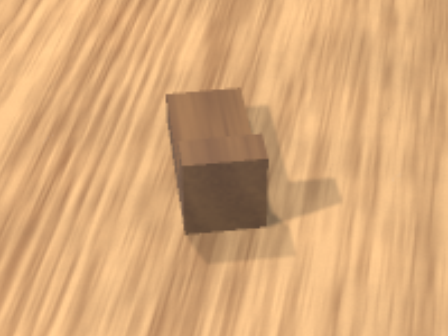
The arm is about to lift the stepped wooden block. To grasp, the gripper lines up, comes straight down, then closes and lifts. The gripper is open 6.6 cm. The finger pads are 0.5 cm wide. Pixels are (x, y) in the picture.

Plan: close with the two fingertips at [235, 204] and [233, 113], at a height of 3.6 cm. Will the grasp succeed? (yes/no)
yes
